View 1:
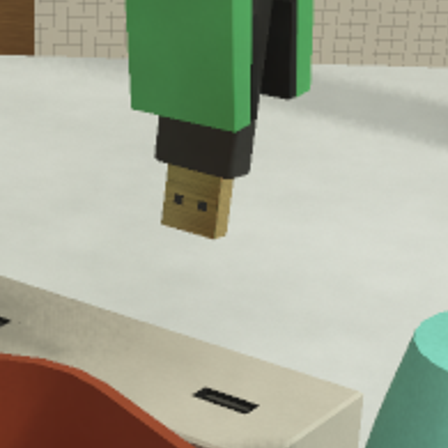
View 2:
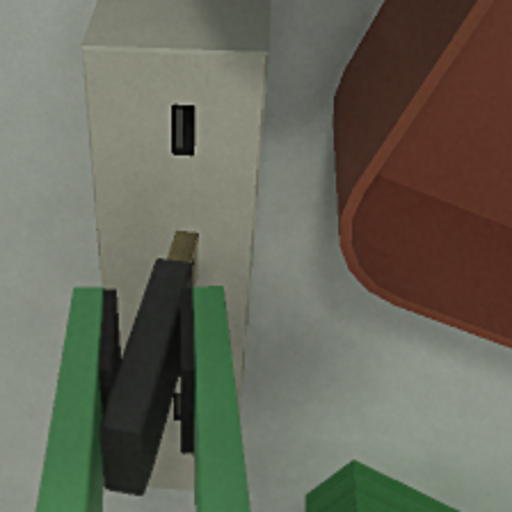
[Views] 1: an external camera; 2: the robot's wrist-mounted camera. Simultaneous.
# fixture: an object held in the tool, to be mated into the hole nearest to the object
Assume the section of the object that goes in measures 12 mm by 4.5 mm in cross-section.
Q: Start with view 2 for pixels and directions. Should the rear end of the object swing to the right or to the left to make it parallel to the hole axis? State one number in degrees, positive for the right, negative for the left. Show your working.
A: Tip at (187, 254)
50 mm back along its center line: (127, 447)
If it were straight, that would be at (159, 453)
The difference has a component of 33.1 px to the left
At about 6.28 px/mm, that's 33.1 / 6.28 = 5.3 mm
Its rear end leans asin(5.3 / 50) = 6° that way, so its tip points to the right
Answer: 6
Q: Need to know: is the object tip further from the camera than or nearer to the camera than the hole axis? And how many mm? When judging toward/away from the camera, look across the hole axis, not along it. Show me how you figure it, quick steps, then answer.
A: View 2: tip at (187, 254), hole at (183, 130)
View 1: tip at (193, 230), hole at (225, 400)
Let g be the gap along the axis, d the offset away from view 2's camera, and s the offset to the right in view 2
s ≈ 4.7 mm
In view 2 it looks 23.4 mm out along the axis: 0.52 g + 0.85 d - 0.02 s = 23.4
In view 1 it looks 31.0 mm out along the axis: 0.9 g + 0.27 d - 0.35 s = 31.0
Solving: g = 34.3 mm, d = 6.7 mm
Answer: 6.7 mm further
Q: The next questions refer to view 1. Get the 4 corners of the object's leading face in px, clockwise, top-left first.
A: (160, 224), (173, 220), (227, 236), (213, 240)
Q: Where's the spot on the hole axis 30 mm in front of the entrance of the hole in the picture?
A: (234, 255)
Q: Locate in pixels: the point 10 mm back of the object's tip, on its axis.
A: (199, 178)
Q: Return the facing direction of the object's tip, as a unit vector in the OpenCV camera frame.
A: [-0.10, 0.95, 0.30]
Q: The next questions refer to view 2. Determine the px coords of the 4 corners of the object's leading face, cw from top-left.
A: (175, 229), (198, 232), (197, 279), (175, 276)
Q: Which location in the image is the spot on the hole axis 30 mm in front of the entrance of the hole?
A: (169, 212)
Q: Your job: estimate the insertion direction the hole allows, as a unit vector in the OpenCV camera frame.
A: [0.11, -0.71, 0.69]
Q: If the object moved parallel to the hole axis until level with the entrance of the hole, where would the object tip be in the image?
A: (200, 158)
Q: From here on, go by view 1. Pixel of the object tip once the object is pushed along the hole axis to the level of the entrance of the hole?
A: (184, 396)
